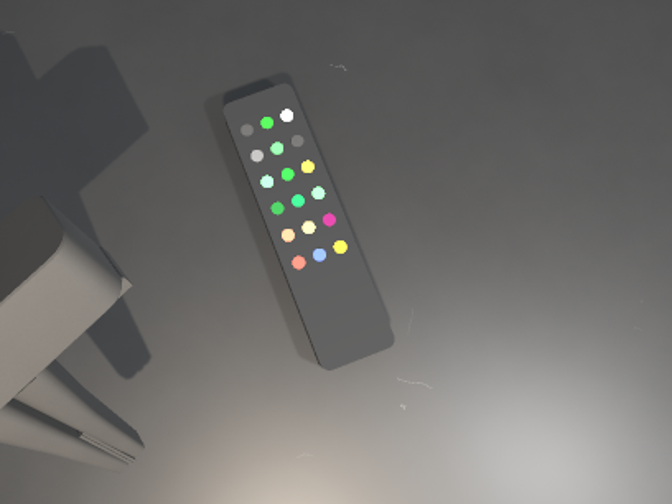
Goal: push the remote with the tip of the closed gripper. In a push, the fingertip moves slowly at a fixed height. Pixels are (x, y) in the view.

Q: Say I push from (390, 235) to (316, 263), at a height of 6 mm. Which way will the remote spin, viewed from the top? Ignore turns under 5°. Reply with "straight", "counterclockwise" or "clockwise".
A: clockwise
